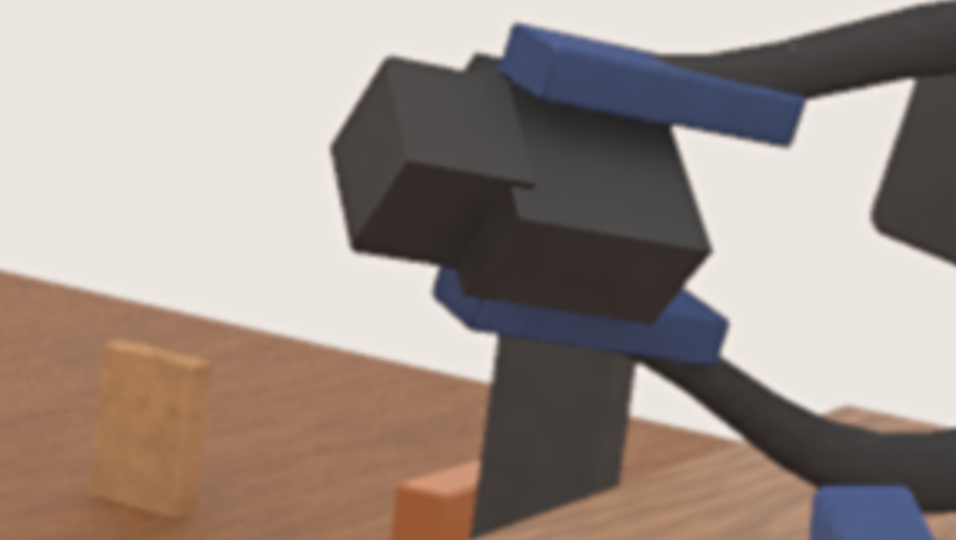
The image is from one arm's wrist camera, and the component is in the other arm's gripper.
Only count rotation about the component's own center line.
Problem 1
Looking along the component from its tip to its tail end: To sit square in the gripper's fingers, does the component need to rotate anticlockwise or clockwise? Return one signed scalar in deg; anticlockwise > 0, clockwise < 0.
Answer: 32
